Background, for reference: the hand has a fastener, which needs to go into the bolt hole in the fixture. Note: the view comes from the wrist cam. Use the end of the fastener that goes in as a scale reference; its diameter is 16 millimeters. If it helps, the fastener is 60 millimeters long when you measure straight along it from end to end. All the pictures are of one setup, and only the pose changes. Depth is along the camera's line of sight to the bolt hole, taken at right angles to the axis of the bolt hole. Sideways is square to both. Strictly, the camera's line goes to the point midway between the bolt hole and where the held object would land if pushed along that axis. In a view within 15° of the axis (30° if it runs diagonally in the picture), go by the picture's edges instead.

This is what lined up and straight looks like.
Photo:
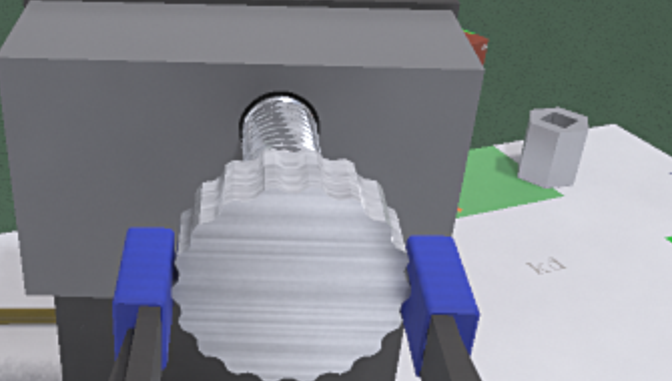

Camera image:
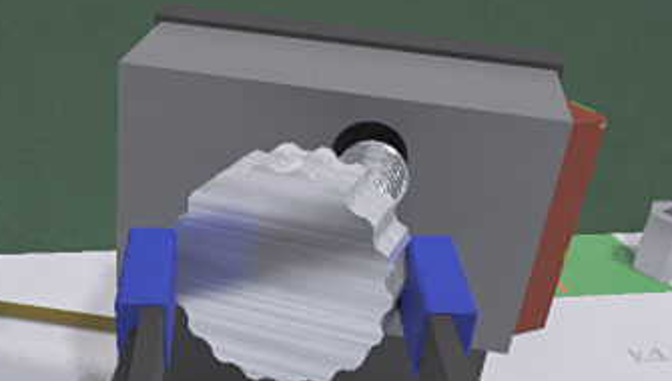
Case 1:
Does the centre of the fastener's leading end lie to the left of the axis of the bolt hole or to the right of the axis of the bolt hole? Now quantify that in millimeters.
Right, 1.6 mm

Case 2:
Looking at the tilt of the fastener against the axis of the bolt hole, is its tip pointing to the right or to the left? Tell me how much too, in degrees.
Right, 12°

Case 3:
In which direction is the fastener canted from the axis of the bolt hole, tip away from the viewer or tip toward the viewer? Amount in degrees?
Away, 4°

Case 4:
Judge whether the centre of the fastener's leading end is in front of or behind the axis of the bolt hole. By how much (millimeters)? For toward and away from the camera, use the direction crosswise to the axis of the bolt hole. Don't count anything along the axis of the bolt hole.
In front, 1.1 mm

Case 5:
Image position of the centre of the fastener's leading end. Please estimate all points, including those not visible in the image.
(373, 175)

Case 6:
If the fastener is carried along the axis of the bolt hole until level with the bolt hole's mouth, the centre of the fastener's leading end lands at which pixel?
(376, 154)

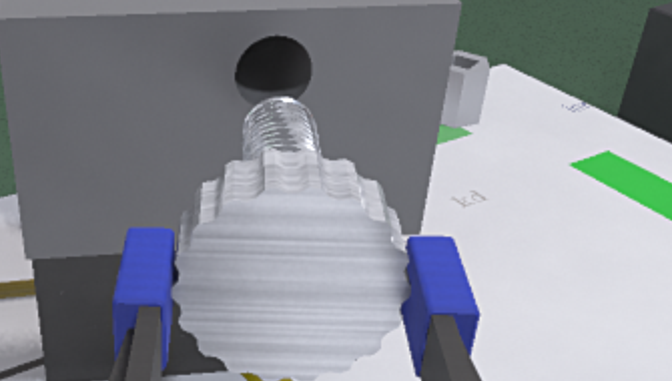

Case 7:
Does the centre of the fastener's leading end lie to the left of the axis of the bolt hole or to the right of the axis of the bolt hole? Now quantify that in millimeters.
Left, 3.9 mm

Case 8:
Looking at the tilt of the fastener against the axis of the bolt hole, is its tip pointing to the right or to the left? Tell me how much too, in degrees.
Right, 8°

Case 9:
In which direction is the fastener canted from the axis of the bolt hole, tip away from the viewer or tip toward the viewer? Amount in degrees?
Away, 5°

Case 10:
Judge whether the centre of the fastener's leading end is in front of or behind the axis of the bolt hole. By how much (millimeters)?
Behind, 5.1 mm

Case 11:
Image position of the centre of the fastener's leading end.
(279, 129)

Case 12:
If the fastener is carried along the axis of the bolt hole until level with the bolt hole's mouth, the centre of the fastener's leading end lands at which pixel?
(266, 100)

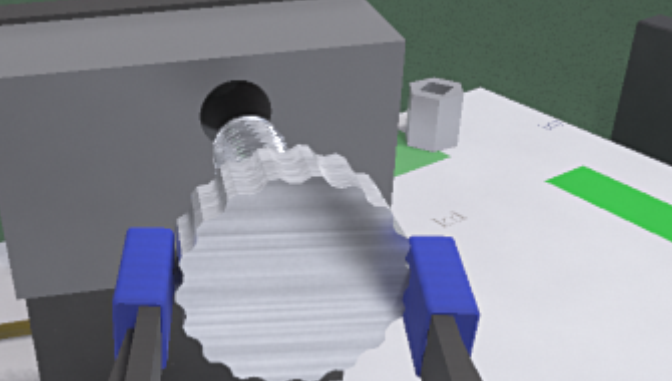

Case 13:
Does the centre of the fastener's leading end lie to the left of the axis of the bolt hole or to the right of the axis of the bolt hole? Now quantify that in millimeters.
Left, 0.8 mm

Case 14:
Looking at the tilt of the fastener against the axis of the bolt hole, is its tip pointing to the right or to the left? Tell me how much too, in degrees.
Right, 2°

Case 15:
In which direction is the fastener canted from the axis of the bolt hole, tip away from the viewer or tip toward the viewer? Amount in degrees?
Away, 5°

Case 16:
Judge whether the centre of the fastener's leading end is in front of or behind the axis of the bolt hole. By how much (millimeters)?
In front, 3.1 mm

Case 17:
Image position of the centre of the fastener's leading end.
(247, 149)

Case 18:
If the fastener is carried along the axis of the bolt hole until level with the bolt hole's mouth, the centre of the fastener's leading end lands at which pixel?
(228, 105)

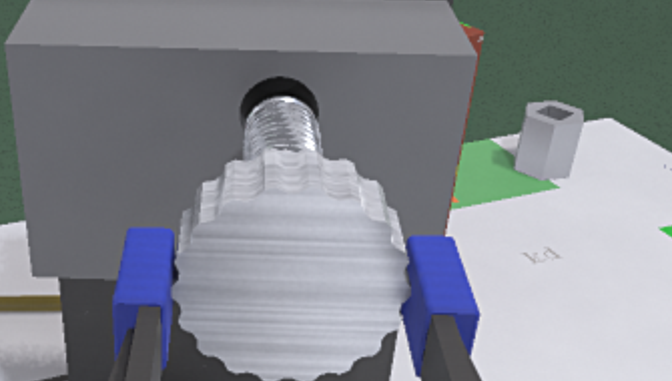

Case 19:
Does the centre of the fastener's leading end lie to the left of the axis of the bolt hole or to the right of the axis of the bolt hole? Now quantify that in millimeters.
Right, 0.3 mm

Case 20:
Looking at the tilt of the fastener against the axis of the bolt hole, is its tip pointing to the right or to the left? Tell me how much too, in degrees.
0°

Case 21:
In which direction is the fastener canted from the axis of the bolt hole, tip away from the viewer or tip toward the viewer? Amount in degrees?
0°

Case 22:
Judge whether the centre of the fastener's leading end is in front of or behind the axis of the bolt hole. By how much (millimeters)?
0.0 mm

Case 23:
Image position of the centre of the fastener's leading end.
(281, 129)

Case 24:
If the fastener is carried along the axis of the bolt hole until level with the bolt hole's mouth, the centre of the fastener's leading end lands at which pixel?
(280, 114)

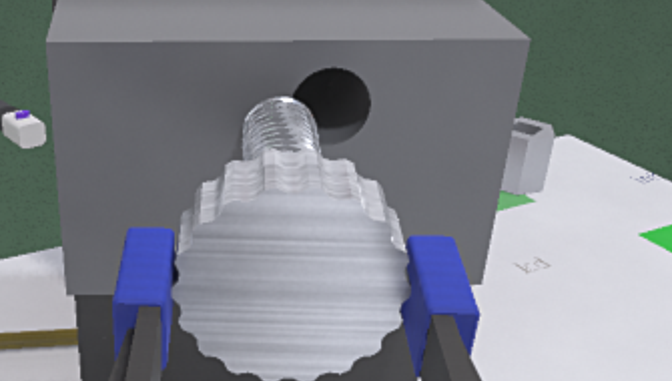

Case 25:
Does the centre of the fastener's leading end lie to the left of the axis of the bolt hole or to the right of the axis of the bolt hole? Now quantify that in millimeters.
Left, 11.7 mm

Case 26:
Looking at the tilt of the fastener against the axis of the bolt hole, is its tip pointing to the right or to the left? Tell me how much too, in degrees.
Right, 7°

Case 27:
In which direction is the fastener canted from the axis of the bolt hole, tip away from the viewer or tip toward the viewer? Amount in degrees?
Toward, 1°

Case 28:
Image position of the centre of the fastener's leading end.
(279, 129)

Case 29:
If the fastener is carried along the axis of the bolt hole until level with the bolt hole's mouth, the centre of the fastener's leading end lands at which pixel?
(278, 126)

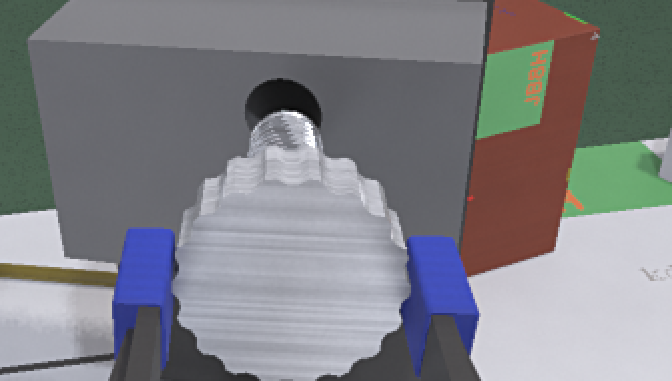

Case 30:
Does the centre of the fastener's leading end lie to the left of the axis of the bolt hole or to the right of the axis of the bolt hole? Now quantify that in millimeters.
Right, 3.1 mm

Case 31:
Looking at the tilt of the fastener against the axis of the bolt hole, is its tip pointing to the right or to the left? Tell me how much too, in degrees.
Left, 9°

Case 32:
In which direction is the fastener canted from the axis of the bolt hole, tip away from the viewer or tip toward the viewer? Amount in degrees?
Away, 9°

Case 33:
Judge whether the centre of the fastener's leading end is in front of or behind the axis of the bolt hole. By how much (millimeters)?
Behind, 1.7 mm

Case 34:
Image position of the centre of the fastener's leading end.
(285, 145)

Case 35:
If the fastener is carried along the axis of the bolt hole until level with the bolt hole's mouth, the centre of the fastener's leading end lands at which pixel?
(292, 127)

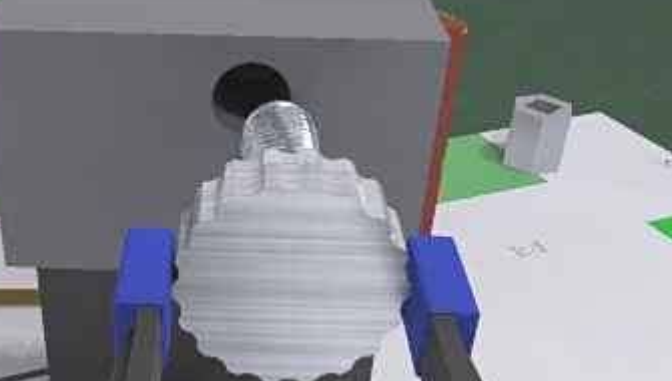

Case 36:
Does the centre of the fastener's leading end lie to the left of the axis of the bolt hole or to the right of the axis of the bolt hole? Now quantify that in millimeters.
Right, 5.6 mm

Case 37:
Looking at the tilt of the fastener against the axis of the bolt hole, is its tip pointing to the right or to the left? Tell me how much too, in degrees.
0°

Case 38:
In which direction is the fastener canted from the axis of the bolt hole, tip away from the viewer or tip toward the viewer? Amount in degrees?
Away, 1°

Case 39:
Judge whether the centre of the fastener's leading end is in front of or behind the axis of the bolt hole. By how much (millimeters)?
Behind, 4.8 mm

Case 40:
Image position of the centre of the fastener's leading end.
(278, 134)

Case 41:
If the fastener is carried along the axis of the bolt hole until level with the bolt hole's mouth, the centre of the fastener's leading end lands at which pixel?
(277, 119)
